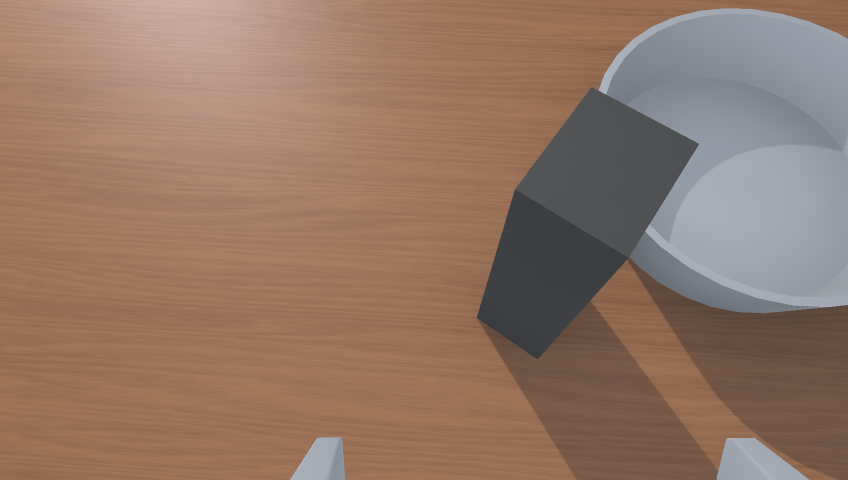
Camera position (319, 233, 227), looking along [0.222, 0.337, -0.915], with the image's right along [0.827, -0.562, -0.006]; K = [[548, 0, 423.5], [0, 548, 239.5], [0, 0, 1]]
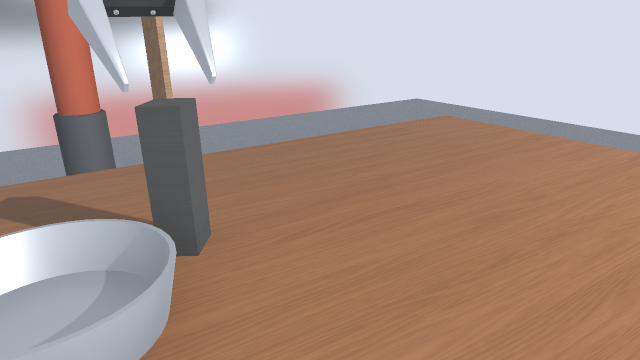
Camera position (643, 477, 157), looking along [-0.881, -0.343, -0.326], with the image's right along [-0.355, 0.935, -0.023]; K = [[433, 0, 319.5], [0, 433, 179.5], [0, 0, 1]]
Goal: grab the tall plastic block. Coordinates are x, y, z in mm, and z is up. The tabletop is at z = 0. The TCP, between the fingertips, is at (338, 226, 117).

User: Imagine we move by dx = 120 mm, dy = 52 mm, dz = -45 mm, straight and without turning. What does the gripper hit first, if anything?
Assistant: The tall plastic block

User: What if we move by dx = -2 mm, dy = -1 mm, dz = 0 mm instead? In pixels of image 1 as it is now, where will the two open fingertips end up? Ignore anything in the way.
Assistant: (336, 467) and (715, 468)

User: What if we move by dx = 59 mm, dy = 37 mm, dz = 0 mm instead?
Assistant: (478, 163) and (780, 163)

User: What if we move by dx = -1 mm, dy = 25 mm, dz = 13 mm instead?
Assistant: (256, 333) and (648, 333)

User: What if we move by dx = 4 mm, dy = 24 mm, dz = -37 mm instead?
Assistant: (330, 374) and (597, 374)

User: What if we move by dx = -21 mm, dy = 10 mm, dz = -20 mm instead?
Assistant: (250, 478) and (573, 478)

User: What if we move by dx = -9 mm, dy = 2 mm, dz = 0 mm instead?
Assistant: (298, 477) and (680, 477)
